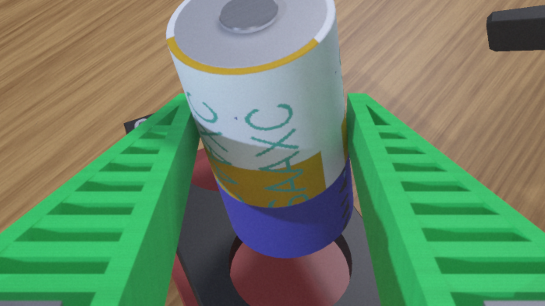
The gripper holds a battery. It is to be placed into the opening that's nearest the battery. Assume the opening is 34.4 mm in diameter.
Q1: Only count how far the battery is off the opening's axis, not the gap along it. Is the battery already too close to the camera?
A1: No

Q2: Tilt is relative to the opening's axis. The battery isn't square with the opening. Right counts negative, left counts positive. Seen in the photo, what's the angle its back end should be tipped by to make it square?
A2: -8.7°

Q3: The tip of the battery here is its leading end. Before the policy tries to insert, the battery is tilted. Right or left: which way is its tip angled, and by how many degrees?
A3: Right, 8.7 degrees
